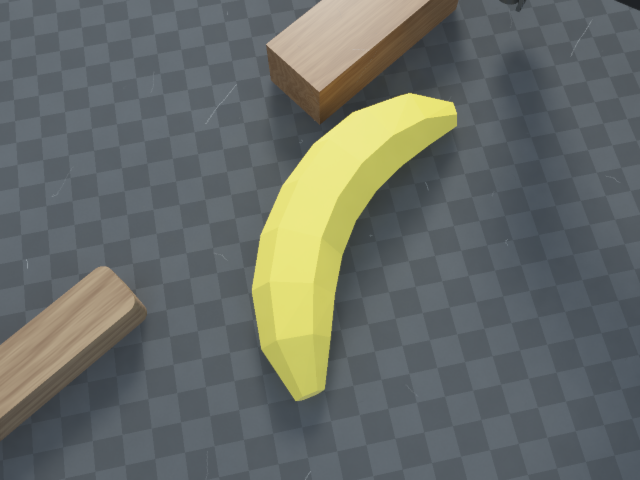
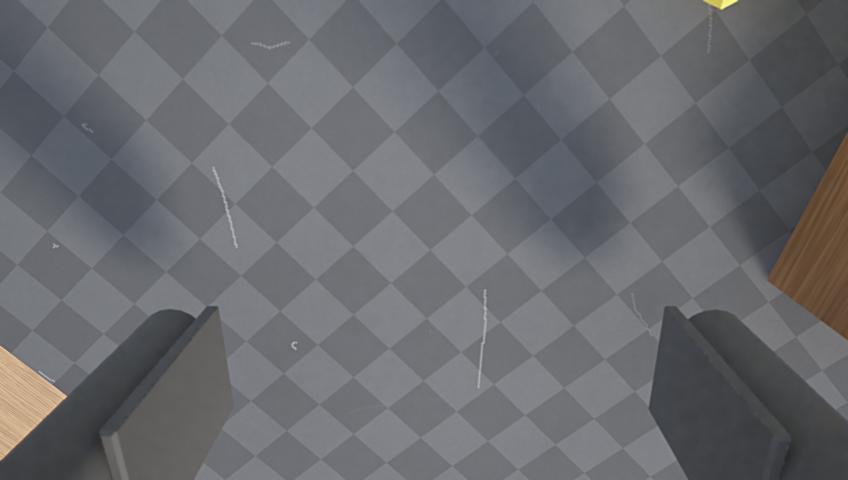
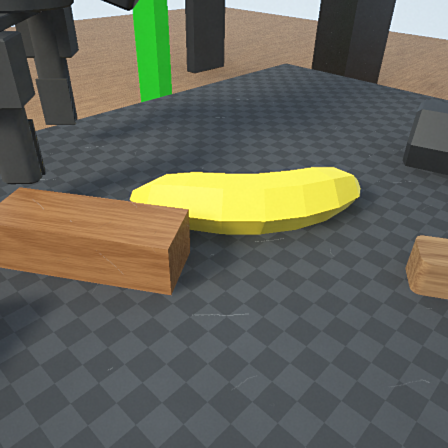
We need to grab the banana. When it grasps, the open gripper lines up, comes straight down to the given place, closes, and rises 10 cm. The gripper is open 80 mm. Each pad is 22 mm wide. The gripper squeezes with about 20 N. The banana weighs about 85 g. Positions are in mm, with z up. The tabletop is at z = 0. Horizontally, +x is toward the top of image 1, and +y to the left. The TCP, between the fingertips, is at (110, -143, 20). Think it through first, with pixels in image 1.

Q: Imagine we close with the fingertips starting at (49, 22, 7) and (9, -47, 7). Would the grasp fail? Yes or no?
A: Open fingertips: (244, 168) and (406, 253)
Their height above the table: 7 mm
Way in: clear.
The fingers overlap it by 23 mm from their tips.
Width at the pads: 35 mm
Once gripped, the pads press on it about 5° from head-on.
Weight: about 85 g
Center of mass: (334, 211), 7 mm horizontally from the middle of where it's gripped
The pads can hold that.
Answer: No
